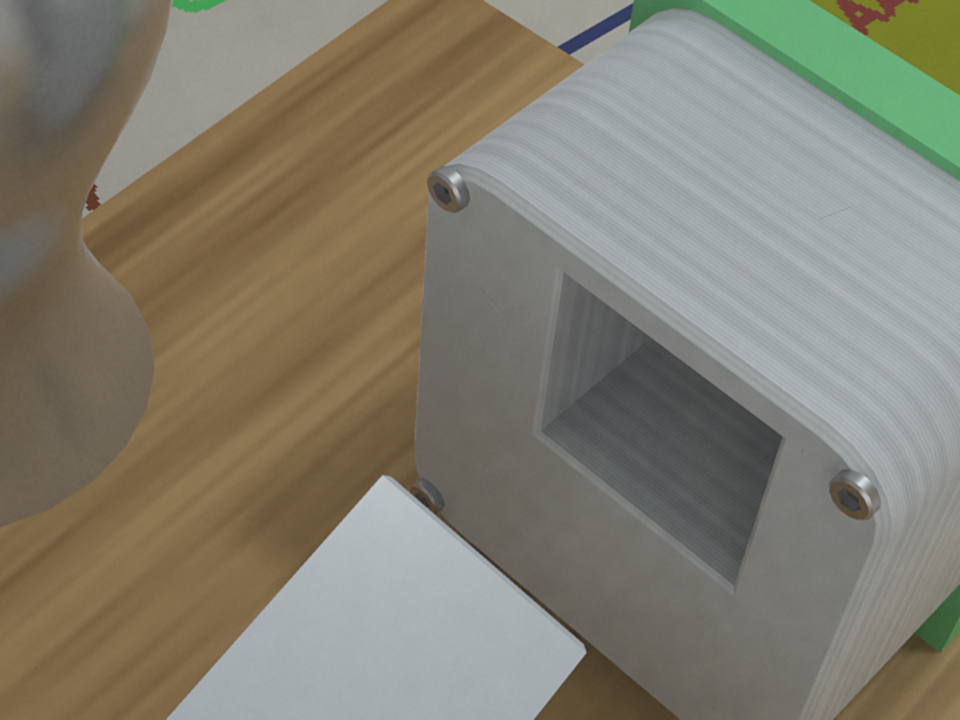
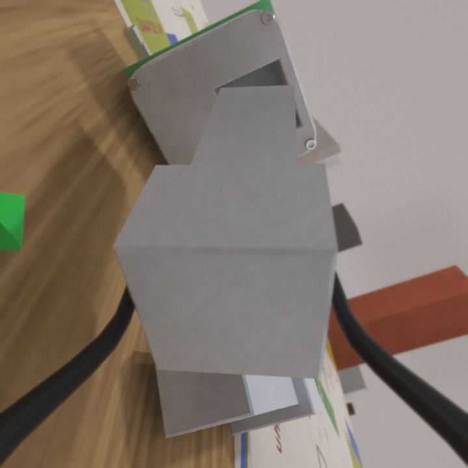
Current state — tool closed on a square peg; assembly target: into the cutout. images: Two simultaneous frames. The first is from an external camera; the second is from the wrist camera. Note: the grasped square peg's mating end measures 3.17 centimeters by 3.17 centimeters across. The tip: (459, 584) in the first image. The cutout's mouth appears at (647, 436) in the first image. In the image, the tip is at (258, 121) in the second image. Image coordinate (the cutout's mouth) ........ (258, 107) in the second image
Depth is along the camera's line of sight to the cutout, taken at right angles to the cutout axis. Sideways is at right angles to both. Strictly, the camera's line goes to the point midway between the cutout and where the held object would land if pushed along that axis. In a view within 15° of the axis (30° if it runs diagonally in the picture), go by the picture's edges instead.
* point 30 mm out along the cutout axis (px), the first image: (492, 572)
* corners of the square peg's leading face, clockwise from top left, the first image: (390, 476), (583, 644), (520, 681), (349, 532)
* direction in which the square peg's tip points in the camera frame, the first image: [0.62, -0.69, 0.38]
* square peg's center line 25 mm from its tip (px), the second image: (254, 145)
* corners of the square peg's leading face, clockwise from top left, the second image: (223, 88), (292, 86), (291, 150), (228, 151)
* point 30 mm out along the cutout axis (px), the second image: (262, 122)
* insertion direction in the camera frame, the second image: [0.00, -0.51, 0.86]
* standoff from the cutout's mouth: 3.36 cm
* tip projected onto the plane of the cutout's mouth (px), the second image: (255, 104)
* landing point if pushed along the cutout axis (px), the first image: (633, 432)

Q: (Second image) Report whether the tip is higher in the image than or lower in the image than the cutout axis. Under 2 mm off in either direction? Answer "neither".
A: neither

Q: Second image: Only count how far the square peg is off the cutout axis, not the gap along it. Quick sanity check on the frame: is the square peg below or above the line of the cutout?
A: Above

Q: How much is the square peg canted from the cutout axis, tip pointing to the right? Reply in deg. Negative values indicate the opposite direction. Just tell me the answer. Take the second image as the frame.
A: 6.1

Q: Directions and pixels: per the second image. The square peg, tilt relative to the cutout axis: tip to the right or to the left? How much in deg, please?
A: 6.1 deg right

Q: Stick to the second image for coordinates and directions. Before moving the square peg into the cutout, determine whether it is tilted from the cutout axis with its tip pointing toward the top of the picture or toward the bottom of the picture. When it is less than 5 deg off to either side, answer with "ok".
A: up

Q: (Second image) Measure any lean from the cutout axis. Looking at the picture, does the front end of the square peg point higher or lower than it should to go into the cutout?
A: higher

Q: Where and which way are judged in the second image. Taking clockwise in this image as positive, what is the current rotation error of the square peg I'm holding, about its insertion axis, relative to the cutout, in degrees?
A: +19.8°

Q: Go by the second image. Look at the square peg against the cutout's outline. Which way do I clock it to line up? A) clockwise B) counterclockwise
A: B

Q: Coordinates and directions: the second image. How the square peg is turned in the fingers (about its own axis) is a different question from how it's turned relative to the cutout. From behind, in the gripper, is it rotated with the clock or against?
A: against

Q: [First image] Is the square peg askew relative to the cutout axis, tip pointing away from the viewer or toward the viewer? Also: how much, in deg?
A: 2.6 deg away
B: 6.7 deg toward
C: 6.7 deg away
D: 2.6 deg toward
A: B

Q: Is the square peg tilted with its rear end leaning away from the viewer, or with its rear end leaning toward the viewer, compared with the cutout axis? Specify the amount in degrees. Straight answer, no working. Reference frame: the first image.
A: 6.7 deg away

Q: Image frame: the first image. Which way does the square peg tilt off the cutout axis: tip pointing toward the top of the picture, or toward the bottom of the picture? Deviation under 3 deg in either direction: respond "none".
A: up
